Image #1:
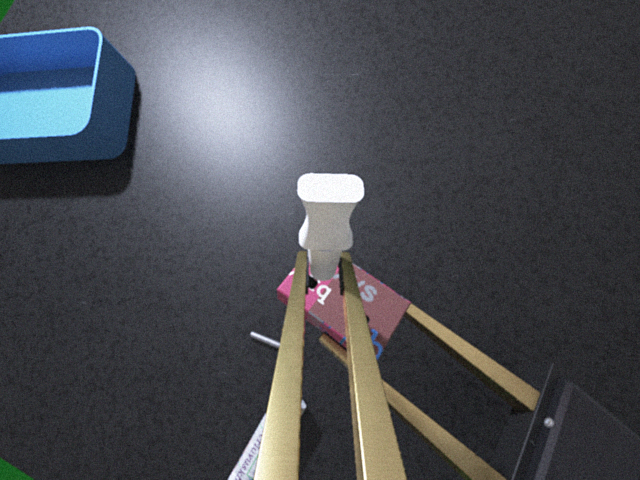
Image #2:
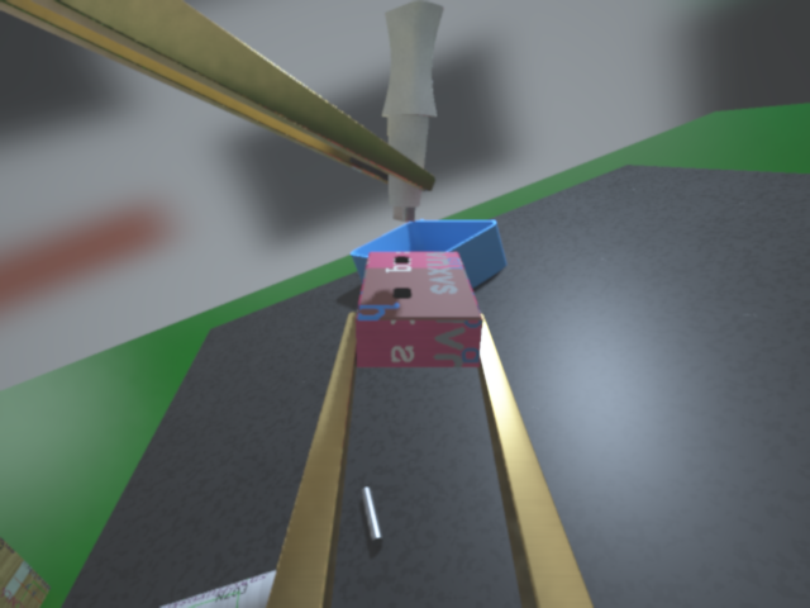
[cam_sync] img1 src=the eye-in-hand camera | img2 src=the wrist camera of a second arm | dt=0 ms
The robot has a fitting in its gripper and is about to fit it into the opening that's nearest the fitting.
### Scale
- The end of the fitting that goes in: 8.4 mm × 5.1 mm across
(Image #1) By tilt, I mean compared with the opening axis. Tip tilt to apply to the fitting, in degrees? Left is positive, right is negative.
+4°

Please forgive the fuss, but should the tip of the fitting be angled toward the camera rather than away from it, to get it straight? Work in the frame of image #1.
No

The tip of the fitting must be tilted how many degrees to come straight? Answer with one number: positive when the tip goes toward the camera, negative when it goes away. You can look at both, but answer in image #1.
-4°

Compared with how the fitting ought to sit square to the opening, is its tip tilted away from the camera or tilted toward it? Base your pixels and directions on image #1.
Toward it

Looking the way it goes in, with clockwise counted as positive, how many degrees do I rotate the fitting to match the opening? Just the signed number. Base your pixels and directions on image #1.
+35

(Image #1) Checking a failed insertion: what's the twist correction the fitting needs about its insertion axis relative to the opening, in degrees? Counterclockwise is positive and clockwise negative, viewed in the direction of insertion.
-35°

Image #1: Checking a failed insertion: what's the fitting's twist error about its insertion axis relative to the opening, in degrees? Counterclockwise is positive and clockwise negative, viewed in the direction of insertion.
35°

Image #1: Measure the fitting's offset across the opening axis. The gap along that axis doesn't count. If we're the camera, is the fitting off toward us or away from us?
toward us

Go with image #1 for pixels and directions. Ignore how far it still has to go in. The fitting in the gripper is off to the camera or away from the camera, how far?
To the camera, 1.9 mm.

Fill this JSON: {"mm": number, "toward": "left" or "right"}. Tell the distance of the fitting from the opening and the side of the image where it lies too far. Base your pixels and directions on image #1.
{"mm": 5.7, "toward": "right"}

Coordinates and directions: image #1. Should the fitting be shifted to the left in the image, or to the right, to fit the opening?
It should be shifted to the left.

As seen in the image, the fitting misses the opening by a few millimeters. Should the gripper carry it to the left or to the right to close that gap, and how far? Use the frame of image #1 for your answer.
To the left, 5.7 mm
